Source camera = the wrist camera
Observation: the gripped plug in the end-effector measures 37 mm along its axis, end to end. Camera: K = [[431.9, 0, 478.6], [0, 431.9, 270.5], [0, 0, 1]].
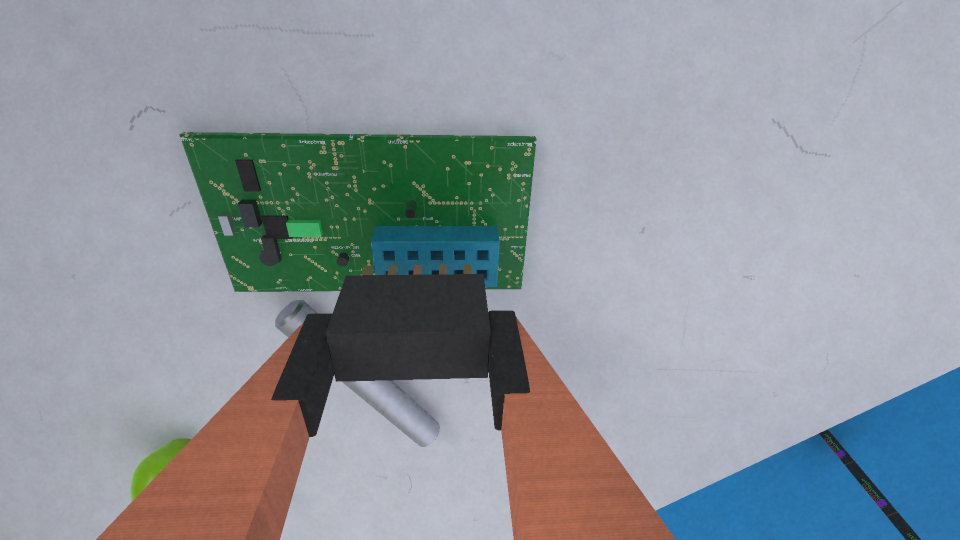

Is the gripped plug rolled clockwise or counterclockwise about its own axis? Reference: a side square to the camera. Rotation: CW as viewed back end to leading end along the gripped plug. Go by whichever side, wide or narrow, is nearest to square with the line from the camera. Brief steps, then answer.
Across its leading end, its midline runs from (366, 278) to (470, 277)
Square to the camera, that would run from (365, 272) to (470, 282)
So it's rolled about 7° counterclockwise
=> Counterclockwise
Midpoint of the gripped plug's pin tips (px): (418, 278)
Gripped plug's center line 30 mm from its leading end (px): (412, 339)
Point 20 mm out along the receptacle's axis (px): (434, 301)
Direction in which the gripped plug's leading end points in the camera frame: [-0.06, -0.55, 0.83]
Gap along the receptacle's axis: 7.5 mm
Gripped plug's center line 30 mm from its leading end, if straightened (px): (412, 340)
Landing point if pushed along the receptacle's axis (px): (420, 265)
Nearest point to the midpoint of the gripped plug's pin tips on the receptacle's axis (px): (435, 278)
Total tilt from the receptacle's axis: 0 deg
